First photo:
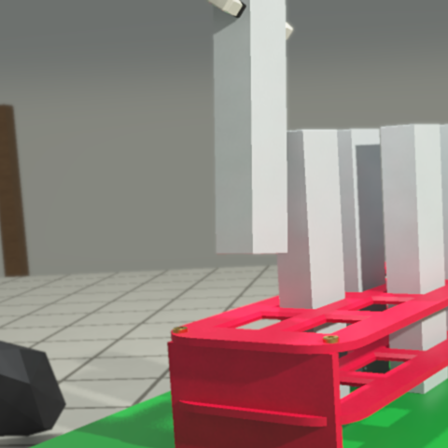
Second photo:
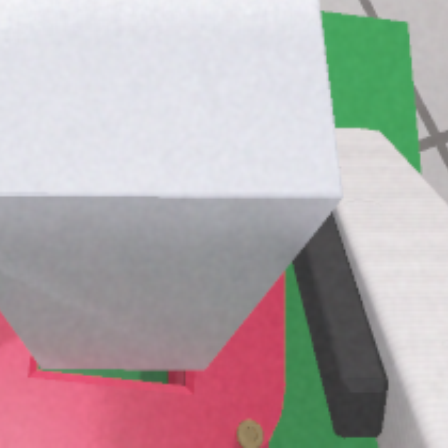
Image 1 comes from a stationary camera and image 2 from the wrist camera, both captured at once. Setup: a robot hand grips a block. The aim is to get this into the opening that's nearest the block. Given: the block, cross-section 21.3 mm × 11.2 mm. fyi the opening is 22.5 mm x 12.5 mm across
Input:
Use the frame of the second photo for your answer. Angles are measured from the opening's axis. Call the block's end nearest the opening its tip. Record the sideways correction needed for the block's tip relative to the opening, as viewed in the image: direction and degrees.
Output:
Left, 6°
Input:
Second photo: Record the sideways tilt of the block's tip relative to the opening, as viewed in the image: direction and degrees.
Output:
Right, 6°
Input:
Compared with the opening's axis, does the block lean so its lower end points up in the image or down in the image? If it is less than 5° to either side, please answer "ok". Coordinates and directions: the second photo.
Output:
ok
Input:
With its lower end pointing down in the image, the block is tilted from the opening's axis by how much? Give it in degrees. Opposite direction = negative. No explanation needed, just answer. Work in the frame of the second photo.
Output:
0
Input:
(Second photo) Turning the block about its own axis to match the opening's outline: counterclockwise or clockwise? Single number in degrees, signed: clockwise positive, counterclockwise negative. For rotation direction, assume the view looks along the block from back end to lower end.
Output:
5
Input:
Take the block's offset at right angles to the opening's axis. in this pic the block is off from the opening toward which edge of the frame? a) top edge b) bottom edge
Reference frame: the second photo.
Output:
b
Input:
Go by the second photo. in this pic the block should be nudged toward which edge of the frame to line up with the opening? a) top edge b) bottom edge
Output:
a
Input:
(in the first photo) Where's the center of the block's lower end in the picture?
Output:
[252, 253]
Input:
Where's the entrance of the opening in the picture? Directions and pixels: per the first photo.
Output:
[259, 319]
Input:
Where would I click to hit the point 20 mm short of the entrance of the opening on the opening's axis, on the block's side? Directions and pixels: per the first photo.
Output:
[254, 248]
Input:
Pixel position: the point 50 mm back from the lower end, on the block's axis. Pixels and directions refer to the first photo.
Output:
[250, 72]
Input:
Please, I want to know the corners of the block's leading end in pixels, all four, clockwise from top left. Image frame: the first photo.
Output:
[216, 254], [252, 253], [287, 252], [252, 253]
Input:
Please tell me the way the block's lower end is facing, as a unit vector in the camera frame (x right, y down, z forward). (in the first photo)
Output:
[0.01, 1.00, 0.04]
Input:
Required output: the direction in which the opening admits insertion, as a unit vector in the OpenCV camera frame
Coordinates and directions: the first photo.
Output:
[0.06, 0.99, 0.13]
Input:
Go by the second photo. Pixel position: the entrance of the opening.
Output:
[115, 332]
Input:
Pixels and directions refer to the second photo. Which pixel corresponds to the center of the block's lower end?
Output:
[123, 323]
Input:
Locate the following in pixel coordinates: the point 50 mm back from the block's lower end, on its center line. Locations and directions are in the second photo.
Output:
[126, 237]
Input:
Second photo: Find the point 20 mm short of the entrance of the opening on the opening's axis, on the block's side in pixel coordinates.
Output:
[131, 311]
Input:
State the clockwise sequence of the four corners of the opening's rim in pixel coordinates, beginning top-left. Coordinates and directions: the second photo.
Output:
[48, 280], [190, 297], [186, 385], [36, 369]
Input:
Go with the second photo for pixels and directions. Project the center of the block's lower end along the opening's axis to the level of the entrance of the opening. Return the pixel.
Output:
[110, 340]
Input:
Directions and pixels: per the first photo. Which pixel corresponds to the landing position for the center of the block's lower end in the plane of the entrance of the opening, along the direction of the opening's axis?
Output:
[256, 319]
